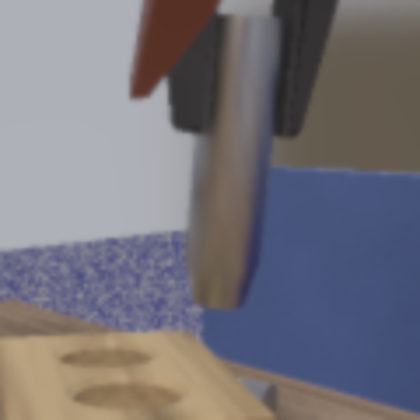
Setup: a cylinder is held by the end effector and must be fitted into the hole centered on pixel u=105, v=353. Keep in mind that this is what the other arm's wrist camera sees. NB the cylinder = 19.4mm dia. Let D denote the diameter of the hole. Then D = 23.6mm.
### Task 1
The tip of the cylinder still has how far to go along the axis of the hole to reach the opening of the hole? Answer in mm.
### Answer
10.4 mm
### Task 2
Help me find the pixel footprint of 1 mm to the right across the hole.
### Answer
4.0
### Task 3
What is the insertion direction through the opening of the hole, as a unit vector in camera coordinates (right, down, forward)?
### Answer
[0.02, 0.98, 0.19]
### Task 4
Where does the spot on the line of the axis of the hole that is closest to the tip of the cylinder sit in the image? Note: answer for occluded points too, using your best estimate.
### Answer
(105, 313)
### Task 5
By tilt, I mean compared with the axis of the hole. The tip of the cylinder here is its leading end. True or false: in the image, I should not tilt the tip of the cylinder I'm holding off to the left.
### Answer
True
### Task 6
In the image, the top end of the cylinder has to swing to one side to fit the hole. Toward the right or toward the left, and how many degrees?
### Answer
Toward the left, 5°
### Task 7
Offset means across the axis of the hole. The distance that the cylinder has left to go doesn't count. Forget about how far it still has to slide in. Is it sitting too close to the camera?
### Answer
No
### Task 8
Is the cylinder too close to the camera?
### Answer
No.
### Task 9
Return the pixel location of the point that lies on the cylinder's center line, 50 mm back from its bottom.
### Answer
(236, 106)
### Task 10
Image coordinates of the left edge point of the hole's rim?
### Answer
(59, 353)
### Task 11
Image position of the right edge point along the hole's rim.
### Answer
(153, 354)
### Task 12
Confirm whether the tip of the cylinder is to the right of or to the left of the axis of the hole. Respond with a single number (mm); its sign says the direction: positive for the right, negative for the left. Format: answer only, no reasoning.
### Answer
28.3
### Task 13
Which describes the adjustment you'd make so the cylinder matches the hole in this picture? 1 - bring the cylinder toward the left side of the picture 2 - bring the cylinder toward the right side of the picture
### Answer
1
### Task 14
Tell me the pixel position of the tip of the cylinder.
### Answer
(217, 302)
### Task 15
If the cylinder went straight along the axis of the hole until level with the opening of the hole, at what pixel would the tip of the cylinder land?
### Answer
(217, 341)
